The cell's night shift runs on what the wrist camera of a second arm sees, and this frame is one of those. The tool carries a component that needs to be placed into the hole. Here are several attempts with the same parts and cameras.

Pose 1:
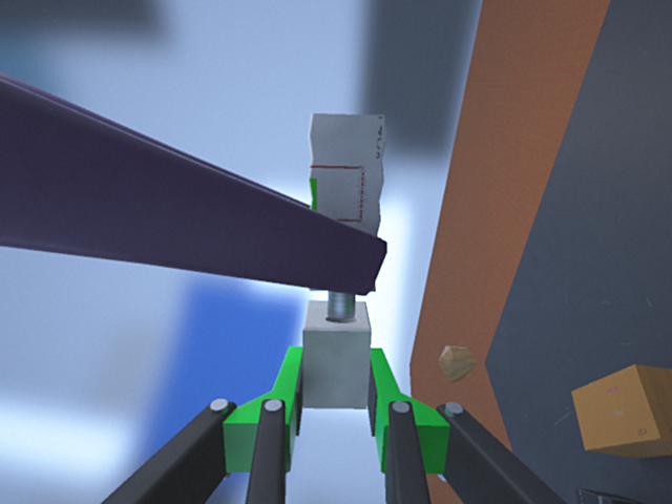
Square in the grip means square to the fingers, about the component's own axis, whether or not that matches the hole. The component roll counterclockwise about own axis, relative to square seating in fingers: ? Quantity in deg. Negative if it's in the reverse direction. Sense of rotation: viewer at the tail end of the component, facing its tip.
-23
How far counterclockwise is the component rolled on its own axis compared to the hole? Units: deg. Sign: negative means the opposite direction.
0
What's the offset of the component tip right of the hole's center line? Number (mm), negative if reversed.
-0.2
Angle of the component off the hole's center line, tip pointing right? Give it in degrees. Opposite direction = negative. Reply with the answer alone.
0
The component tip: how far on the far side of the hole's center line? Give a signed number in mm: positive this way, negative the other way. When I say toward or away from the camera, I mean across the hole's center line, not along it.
0.1
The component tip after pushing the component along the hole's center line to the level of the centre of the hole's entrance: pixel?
(341, 319)
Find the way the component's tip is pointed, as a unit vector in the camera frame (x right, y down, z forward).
[-0.02, 0.95, 0.32]
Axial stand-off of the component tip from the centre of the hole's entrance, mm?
1.1 mm

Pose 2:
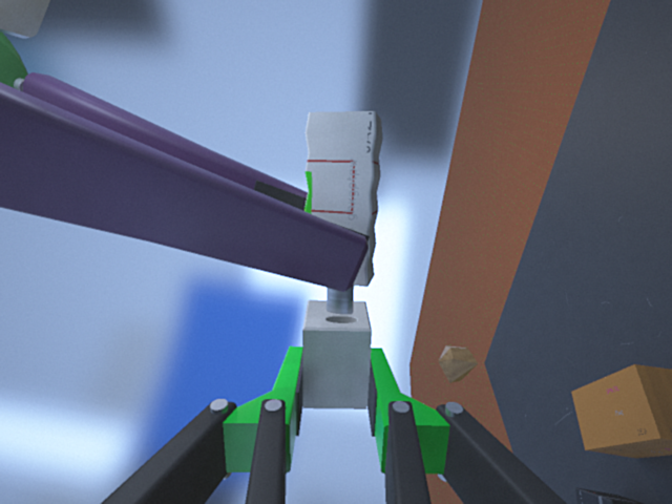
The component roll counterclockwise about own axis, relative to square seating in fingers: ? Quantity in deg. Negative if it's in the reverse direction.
-16
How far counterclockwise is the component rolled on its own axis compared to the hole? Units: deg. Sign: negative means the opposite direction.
-15
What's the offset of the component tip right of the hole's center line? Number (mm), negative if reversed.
-0.8
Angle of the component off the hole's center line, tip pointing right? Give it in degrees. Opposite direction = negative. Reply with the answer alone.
0
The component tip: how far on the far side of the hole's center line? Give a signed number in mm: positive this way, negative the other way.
1.5
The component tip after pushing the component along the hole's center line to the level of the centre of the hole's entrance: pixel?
(339, 317)
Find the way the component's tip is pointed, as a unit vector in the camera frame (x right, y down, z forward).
[-0.03, 0.97, 0.23]
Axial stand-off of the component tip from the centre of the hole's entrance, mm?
2.0 mm

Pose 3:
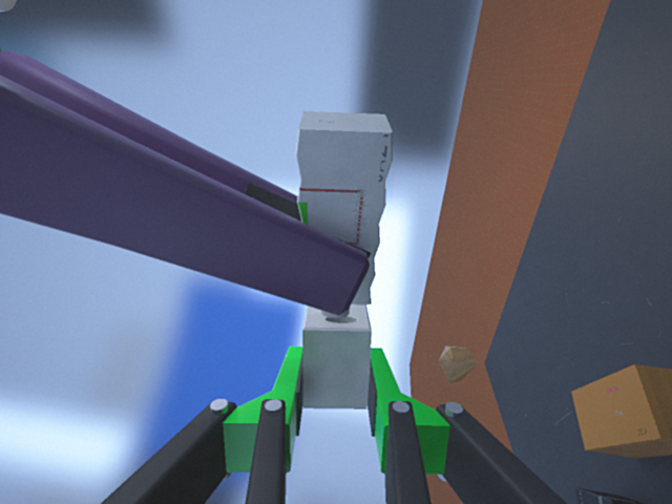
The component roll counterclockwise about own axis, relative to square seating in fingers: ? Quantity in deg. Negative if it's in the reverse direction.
0
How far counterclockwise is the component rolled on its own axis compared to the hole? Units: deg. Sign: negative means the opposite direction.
0
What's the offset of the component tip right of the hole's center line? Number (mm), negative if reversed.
-2.2
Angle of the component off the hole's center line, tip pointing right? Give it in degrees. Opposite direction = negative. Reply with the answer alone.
-1
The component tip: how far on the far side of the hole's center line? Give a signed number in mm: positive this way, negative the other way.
-0.2
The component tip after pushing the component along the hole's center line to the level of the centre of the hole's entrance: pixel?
(335, 319)
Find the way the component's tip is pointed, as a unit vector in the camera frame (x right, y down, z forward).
[-0.04, 0.79, 0.62]
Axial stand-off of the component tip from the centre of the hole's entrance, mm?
2.1 mm

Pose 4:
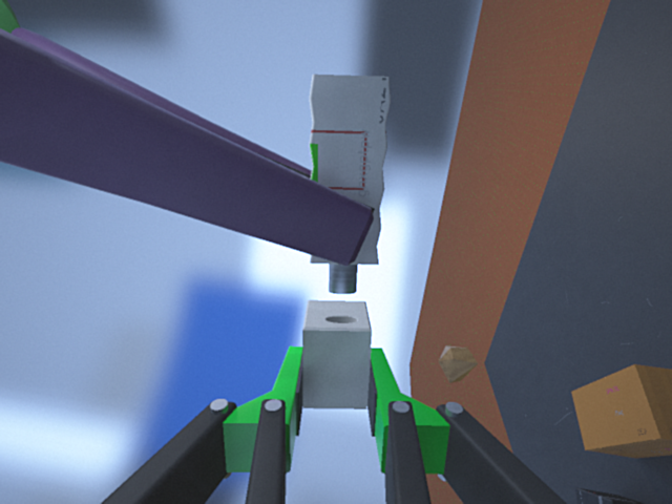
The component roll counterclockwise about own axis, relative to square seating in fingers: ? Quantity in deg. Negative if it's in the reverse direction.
0
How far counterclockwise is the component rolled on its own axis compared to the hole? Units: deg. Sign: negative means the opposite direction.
0
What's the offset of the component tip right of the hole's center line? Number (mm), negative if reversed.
0.0
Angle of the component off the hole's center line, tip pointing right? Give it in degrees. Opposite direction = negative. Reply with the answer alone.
0
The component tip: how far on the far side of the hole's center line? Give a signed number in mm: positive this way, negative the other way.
0.0
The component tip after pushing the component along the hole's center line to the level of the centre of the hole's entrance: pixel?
(341, 319)
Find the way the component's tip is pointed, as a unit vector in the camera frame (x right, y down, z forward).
[-0.03, 0.95, 0.32]
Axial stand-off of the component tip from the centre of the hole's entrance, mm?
10.4 mm

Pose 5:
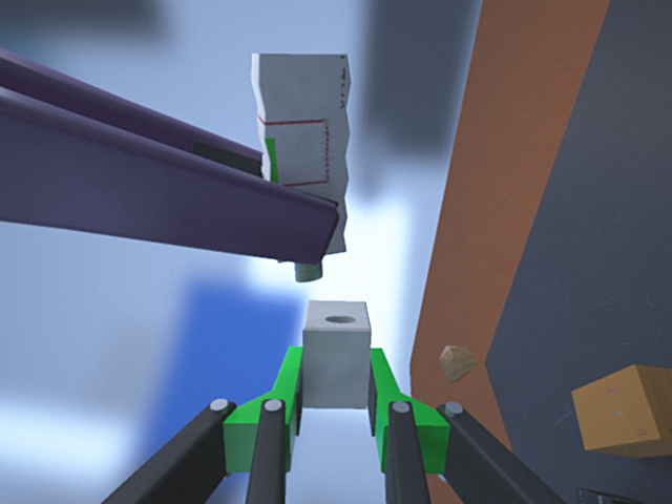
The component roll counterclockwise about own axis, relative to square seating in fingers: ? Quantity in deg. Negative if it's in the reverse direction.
7
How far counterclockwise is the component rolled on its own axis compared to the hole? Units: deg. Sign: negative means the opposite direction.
18
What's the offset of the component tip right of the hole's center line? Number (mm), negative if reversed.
-11.4
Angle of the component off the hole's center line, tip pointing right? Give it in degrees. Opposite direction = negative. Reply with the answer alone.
2
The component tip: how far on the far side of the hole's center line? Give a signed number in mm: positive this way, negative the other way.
0.4
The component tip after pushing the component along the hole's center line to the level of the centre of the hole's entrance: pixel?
(309, 318)
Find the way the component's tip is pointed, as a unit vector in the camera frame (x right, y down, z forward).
[0.00, 0.85, 0.52]
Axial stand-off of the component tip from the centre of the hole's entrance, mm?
15.0 mm

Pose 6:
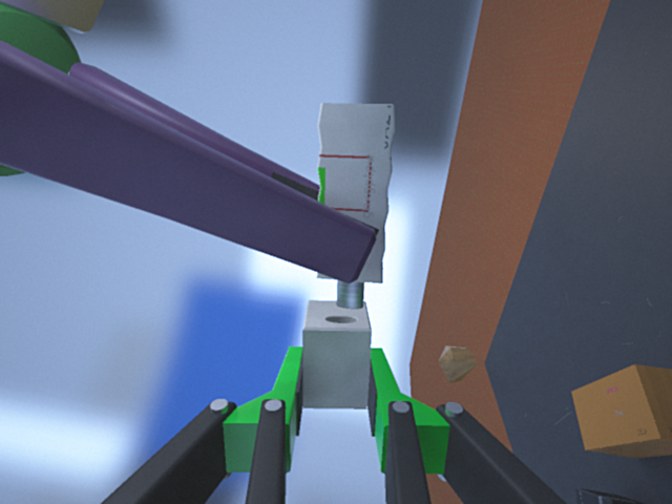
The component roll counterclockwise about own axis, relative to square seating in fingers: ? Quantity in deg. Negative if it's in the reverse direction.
-1
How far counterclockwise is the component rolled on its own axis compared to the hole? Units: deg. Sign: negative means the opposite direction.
-8
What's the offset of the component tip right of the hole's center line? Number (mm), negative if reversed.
2.7
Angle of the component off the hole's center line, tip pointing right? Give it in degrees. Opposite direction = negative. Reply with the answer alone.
0
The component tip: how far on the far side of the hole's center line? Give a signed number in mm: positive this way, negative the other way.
2.3
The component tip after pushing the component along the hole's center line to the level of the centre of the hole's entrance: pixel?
(349, 316)
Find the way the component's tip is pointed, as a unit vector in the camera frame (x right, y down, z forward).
[-0.03, 0.95, 0.33]
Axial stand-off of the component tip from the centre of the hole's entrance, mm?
4.0 mm

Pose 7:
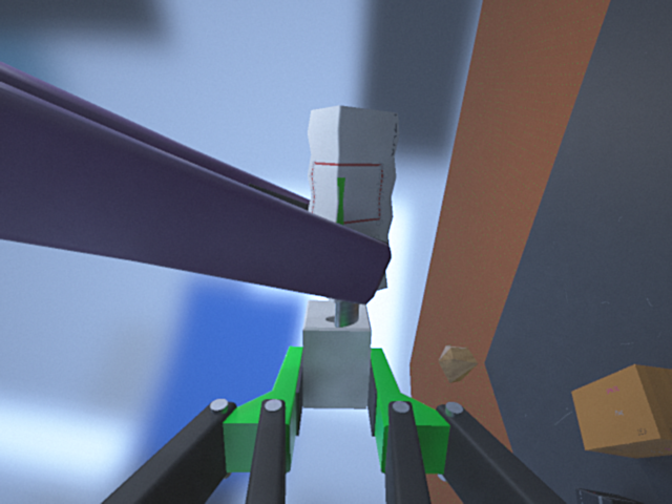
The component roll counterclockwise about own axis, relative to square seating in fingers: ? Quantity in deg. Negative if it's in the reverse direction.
22
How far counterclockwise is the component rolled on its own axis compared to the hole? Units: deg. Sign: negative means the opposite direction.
35
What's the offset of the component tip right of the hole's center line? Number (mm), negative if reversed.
1.9
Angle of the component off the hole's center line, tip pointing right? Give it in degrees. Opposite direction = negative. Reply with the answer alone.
0
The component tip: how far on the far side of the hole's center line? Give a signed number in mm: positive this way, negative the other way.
-6.1
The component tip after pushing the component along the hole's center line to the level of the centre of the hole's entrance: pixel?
(346, 328)
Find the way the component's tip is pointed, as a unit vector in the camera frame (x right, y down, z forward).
[-0.02, 0.96, 0.29]
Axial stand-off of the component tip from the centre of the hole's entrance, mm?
2.0 mm

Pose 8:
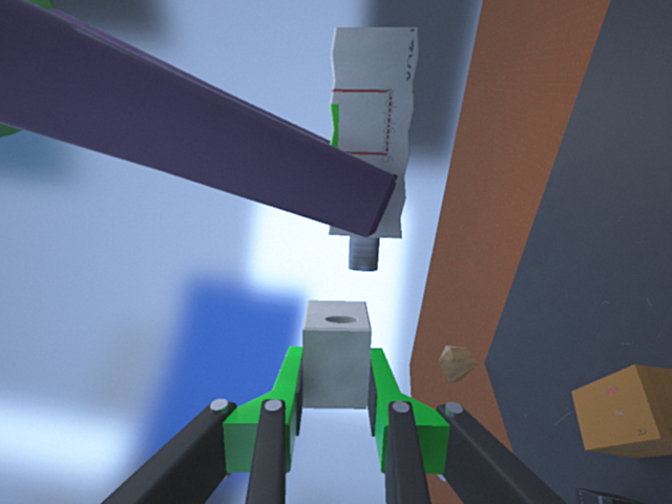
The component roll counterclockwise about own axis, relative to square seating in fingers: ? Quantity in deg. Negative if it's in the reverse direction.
0
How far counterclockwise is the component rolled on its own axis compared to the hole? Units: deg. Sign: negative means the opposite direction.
-6
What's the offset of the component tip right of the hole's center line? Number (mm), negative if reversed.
6.5
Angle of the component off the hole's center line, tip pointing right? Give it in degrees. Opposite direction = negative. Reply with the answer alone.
0
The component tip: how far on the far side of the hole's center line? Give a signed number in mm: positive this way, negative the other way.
-3.2
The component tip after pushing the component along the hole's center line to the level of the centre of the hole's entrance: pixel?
(359, 324)
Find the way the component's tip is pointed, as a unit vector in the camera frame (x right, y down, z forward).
[-0.03, 0.95, 0.32]
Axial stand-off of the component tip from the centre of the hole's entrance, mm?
20.3 mm
